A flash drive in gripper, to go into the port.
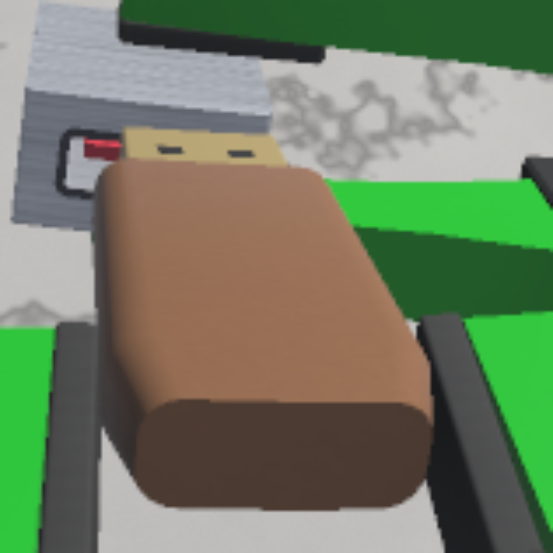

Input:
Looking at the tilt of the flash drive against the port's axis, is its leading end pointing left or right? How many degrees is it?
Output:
Left, 2°
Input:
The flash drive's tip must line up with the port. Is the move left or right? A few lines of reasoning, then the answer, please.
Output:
Leading end at (196, 157), port at (140, 170)
Gap along the axis ≈ 5.8 mm
Pushed straight in, it lands at (191, 129)
Its miss has a component of 55.1 px right
Scale that way ≈ 12.11 px/mm
Offset = 55.1 / 12.11 = 4.5 mm
Answer: Left
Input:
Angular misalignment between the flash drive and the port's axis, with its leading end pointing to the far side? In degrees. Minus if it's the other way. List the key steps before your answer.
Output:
If it were straight, the flash drive would be seen about 25° from end-on
It's seen about 18° from end-on
Its rear end leans 25 - 18 = 7° to the near side, so its leading end points to the far side
Answer: 7
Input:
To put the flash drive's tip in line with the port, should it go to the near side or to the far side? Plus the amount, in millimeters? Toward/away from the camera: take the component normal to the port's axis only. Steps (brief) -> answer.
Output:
Leading end at (196, 157), port at (140, 170)
Gap along the axis ≈ 5.8 mm
Pushed straight in, it lands at (191, 129)
Its miss has a component of 36.4 px to the near side
Scale that way ≈ 10.9 px/mm
Offset = 36.4 / 10.9 = 3.3 mm
Answer: Far side, 3.3 mm
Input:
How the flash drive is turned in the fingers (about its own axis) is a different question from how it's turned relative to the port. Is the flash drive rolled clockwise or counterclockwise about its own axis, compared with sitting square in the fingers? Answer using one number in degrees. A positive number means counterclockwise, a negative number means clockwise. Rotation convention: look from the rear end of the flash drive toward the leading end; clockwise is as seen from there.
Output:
-5
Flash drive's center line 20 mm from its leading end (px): (223, 249)
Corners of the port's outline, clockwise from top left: (70, 136), (217, 152), (209, 202), (64, 187)
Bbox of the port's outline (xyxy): [64, 136, 217, 202]
